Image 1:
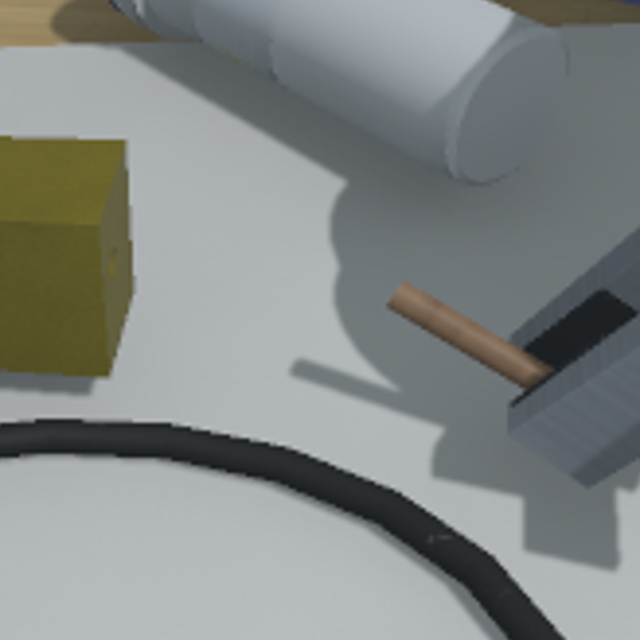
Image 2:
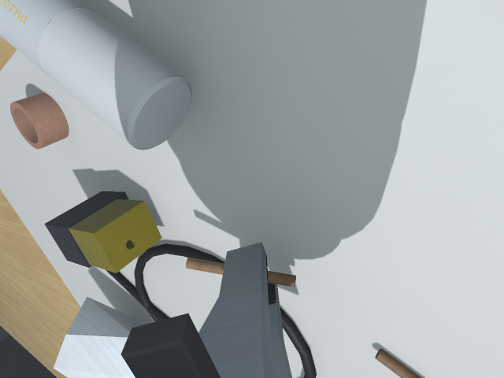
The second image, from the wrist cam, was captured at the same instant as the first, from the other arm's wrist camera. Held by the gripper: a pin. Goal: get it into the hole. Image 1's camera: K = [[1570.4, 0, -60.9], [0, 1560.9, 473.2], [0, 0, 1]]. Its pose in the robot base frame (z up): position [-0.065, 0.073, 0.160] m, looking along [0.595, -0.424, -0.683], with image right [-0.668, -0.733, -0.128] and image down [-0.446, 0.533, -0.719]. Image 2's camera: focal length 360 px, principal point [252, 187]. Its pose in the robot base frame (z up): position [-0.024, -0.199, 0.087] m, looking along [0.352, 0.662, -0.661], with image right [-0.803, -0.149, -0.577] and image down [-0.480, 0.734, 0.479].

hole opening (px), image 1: [112, 263]
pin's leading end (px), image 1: [395, 293]
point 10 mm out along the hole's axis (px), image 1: [181, 267]
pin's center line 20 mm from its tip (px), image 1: [524, 370]
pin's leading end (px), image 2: [188, 262]
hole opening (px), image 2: [130, 244]
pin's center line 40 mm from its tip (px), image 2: [287, 280]
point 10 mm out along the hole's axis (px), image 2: [142, 247]
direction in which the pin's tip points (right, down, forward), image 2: [-0.97, -0.11, 0.23]
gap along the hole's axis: 40 mm
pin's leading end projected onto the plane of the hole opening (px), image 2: [133, 250]
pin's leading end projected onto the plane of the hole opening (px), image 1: [108, 278]

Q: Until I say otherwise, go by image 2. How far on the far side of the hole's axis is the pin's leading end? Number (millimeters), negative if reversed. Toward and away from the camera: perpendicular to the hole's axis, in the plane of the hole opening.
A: 3

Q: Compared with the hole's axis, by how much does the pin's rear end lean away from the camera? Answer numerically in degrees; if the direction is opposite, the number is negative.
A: 28

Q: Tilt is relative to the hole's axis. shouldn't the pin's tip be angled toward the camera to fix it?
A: no

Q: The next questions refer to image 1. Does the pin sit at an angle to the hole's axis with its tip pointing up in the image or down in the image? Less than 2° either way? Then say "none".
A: up

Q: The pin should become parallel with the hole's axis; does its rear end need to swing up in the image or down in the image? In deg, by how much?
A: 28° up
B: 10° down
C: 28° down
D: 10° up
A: A
